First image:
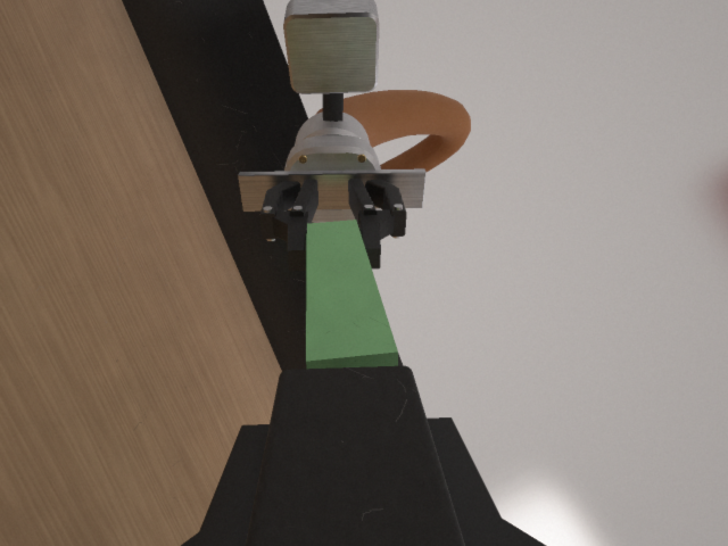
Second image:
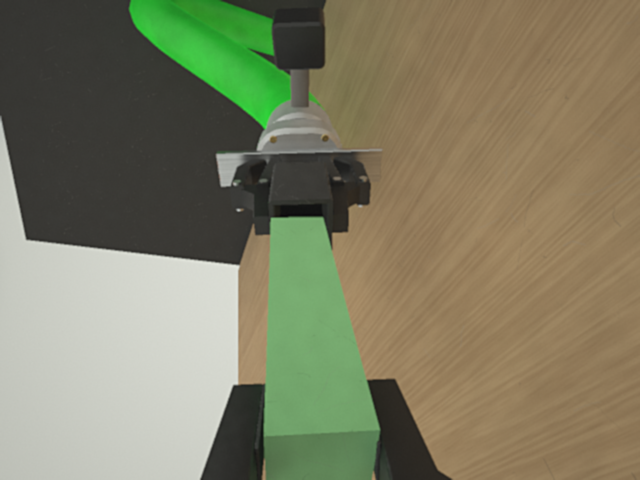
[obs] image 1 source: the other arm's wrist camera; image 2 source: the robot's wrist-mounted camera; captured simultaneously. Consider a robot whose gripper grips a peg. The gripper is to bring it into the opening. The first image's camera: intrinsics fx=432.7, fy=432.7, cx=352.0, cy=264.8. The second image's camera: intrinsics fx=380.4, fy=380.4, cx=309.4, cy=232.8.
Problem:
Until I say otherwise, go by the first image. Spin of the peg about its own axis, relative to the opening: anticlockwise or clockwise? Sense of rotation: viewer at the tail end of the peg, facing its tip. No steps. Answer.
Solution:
clockwise
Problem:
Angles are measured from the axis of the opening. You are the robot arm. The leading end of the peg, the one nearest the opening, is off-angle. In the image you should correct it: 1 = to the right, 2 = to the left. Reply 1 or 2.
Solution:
2
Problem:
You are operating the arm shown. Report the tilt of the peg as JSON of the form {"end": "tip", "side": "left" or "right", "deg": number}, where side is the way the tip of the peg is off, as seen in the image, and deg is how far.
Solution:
{"end": "tip", "side": "right", "deg": 3}
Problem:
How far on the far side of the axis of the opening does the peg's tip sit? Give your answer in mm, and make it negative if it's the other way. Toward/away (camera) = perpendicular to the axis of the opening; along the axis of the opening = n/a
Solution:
0.2
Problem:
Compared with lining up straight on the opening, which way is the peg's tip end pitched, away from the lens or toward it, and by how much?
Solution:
Away from the lens, 5°
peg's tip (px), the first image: (354, 392)
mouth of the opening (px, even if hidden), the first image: (347, 422)
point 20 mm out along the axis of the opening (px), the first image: (344, 373)
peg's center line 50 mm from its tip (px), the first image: (341, 300)
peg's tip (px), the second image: (296, 240)
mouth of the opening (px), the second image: (301, 227)
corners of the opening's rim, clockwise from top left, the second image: (274, 205), (327, 203), (327, 248), (277, 250)
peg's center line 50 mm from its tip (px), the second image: (303, 308)
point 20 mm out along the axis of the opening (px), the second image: (302, 250)
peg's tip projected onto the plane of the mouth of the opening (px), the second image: (296, 228)
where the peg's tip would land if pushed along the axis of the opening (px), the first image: (357, 422)
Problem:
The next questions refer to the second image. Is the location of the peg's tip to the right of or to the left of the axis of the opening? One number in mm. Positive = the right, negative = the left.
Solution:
-2.3
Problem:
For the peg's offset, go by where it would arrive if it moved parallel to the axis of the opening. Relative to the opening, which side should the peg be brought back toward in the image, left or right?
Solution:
Right
